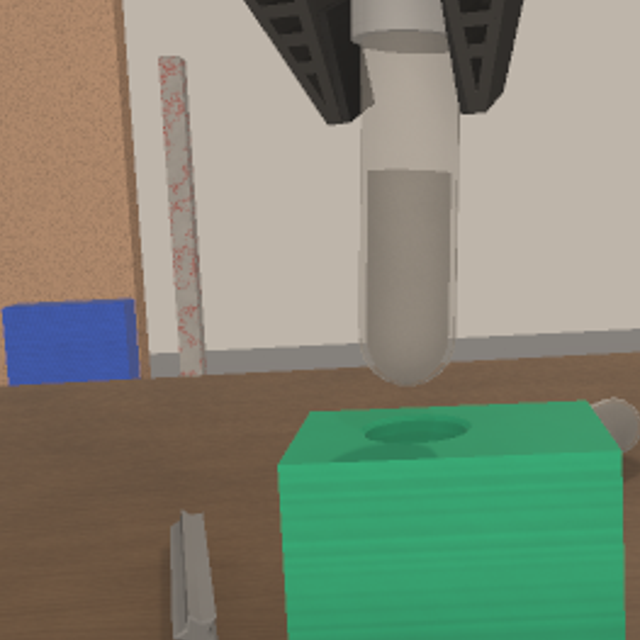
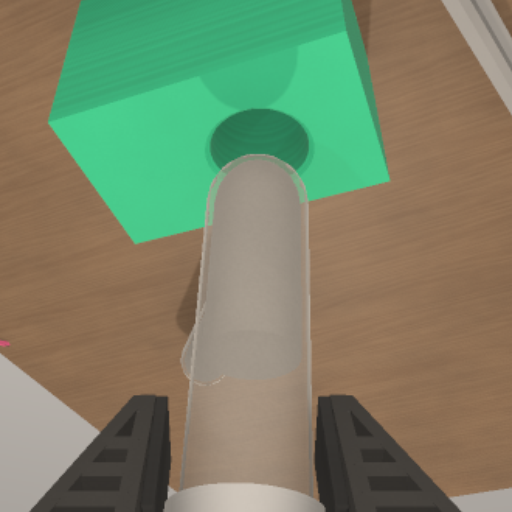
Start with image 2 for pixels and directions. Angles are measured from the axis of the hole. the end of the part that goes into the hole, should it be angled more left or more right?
left
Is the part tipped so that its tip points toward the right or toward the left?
Its tip points toward the right.
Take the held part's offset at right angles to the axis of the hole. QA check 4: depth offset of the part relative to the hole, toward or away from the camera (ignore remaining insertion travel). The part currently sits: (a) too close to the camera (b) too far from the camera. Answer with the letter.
a
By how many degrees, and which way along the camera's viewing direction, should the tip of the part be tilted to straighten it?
3° away from the camera
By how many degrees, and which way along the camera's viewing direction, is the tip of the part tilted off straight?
3° toward the camera
